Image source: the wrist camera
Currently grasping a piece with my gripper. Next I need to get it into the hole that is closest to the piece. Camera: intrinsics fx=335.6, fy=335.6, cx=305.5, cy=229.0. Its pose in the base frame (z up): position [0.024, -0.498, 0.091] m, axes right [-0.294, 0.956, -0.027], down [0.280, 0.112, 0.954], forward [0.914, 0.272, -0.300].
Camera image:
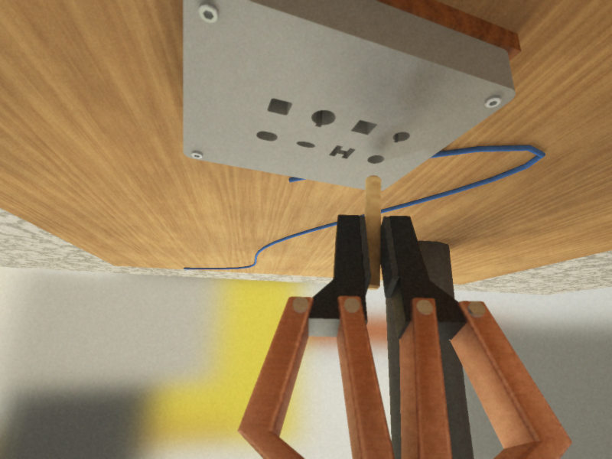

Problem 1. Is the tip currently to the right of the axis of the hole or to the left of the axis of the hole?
left

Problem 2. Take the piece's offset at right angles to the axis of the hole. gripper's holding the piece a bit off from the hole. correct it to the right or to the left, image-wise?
to the right

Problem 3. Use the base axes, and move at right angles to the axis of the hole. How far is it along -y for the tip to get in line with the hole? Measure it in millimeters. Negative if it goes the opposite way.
-0.7

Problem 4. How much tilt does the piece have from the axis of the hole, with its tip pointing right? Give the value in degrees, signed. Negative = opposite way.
+3

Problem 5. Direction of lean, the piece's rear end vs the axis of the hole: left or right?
left

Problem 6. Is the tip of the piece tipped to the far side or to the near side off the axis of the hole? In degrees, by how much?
0°

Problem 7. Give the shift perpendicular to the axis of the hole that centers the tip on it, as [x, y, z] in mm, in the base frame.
[-1.4, 0.7, 0.0]

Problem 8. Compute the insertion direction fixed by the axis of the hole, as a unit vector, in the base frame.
[0.00, 0.00, -1.00]

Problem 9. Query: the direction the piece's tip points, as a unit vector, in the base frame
[-0.02, 0.04, -1.00]

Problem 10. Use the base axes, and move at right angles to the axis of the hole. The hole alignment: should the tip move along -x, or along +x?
-x
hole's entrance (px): [375, 159]
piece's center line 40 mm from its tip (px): [371, 275]
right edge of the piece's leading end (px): [378, 177]
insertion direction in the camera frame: [0.03, -0.95, 0.30]
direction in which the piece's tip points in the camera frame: [0.07, -0.95, 0.29]
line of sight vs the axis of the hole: 61°
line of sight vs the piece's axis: 64°
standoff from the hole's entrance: 7.6 mm
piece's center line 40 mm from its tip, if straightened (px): [376, 275]
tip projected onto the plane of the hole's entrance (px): [372, 160]
